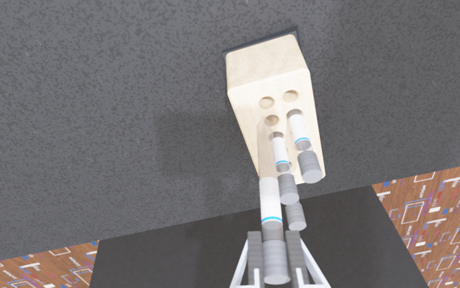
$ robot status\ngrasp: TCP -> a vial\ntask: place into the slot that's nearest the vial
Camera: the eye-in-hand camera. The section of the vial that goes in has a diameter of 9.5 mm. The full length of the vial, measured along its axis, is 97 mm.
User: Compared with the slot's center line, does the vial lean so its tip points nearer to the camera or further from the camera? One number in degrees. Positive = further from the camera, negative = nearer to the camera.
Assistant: -5
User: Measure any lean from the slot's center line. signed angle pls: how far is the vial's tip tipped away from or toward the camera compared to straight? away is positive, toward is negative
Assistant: -5°
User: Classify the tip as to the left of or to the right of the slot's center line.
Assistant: left
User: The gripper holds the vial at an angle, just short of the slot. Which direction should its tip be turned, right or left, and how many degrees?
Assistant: Left, 4 degrees
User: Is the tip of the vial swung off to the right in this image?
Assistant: Yes.
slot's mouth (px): (266, 103)
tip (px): (263, 117)
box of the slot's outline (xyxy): [258, 97, 274, 110]
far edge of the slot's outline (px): (267, 110)
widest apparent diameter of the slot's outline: 16 px
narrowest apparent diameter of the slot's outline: 13 px
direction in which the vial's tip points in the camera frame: [0.01, -0.75, 0.66]
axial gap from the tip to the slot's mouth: 13.7 mm
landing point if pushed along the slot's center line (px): (260, 104)
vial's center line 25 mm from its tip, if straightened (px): (268, 145)
